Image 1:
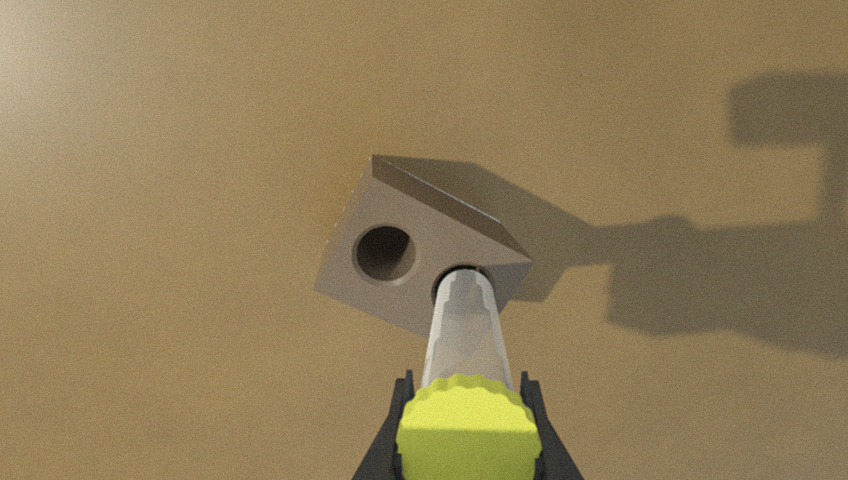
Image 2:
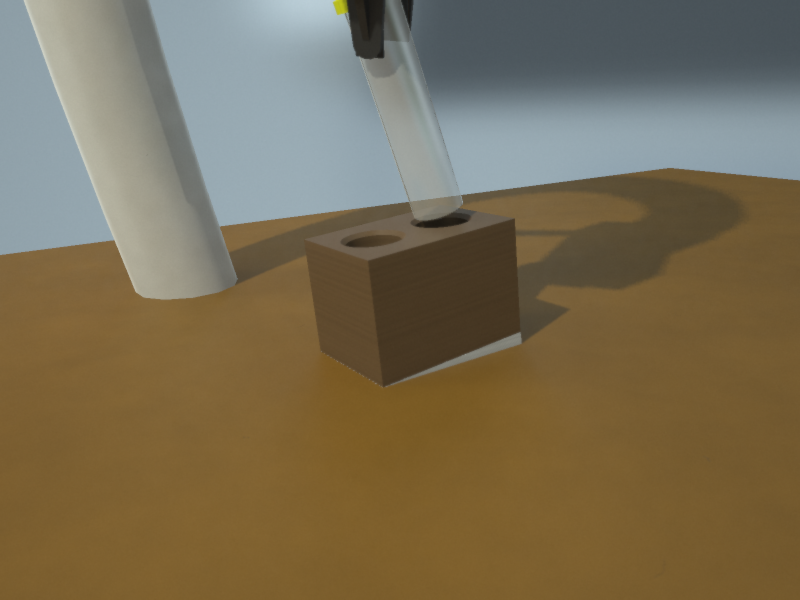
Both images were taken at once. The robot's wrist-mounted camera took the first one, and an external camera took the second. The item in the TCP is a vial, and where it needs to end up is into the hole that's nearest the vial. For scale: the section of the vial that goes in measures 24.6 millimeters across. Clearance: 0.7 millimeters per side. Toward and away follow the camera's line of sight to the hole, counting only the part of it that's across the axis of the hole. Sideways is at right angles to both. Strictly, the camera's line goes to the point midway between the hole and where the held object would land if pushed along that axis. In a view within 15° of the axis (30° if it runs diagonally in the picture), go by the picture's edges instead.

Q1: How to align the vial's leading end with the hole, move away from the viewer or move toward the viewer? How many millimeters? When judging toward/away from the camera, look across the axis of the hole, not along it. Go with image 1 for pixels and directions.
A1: away, 0.6 mm
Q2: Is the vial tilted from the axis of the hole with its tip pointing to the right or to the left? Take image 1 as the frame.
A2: right
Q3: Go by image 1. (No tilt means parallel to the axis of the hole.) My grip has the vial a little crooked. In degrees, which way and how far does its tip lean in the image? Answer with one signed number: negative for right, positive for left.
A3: -7°
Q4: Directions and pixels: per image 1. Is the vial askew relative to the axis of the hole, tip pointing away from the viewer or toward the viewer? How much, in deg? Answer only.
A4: away, 12 deg
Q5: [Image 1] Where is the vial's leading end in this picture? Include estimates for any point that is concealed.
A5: [465, 295]
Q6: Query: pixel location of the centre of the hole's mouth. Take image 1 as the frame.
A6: [463, 292]
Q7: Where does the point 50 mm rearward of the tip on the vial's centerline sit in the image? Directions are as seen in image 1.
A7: [466, 343]
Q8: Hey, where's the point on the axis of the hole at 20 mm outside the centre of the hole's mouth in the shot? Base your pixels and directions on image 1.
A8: [473, 314]
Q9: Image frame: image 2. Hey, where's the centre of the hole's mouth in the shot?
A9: [441, 220]
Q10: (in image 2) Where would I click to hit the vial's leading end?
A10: [439, 210]
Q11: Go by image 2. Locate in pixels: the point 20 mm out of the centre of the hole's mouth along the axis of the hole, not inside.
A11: [437, 179]
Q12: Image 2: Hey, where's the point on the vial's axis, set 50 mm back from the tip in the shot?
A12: [406, 111]
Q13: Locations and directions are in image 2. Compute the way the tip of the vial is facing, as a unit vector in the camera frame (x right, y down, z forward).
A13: [0.31, 0.86, 0.41]
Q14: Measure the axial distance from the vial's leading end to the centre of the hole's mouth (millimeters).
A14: 4.6 mm
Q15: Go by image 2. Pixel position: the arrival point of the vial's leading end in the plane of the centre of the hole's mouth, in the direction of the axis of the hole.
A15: [439, 220]
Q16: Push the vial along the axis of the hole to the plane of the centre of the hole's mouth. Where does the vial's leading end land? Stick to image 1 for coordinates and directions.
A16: [463, 291]
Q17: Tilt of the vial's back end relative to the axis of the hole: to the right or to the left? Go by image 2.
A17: left
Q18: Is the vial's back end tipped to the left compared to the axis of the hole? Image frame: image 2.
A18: yes
